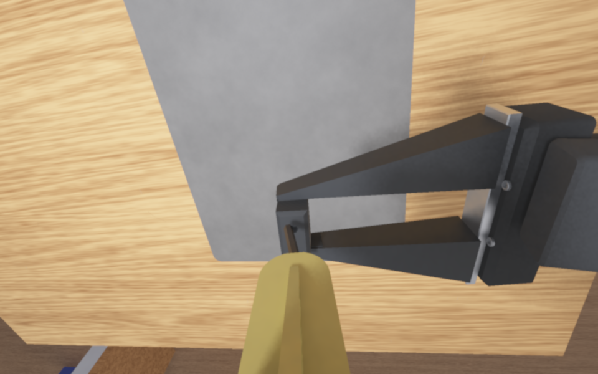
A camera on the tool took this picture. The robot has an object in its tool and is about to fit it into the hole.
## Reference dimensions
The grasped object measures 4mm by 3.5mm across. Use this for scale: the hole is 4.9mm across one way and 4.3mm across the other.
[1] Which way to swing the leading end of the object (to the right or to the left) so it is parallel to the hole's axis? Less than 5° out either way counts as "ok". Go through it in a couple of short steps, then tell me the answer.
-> Leading end at (287, 227)
10 mm back along its center line: (290, 239)
If it were straight, that would be at (286, 241)
The difference has a component of 4.1 px to the right
At about 2.35 px/mm, that's 4.1 / 2.35 = 1.7 mm
Its rear end leans asin(1.7 / 10) = 10° that way, so its leading end points to the left
=> Right
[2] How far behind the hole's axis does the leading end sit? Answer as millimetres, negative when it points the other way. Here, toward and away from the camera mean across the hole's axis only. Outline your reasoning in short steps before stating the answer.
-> Leading end at (287, 227), hole at (293, 229)
Gap along the axis ≈ 5.9 mm
Pushed straight in, it lands at (288, 220)
Its miss has a component of 8.6 px toward the viewer
Scale that way ≈ 1.71 px/mm
Offset = 8.6 / 1.71 = 5.0 mm
=> -5.0
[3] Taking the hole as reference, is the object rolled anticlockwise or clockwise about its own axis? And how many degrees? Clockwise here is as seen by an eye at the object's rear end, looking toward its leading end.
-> Can't tell exactly from this view: somewhere between 29° clockwise and 6° anticlockwise. I'd look again from closer, or from another side.
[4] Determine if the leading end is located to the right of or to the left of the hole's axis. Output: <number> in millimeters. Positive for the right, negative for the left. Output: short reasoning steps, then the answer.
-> Leading end at (287, 227), hole at (293, 229)
Gap along the axis ≈ 5.9 mm
Pushed straight in, it lands at (288, 220)
Its miss has a component of 5.3 px to the left
Scale that way ≈ 2.1 px/mm
Offset = 5.3 / 2.1 = 2.5 mm
=> -2.5
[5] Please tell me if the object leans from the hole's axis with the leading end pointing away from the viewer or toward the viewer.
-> Away
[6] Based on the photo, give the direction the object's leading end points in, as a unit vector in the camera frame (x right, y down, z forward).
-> [-0.16, -0.40, 0.90]
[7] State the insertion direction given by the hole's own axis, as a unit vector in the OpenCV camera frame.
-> [0.02, -0.48, 0.88]
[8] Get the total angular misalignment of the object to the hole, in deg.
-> 12°
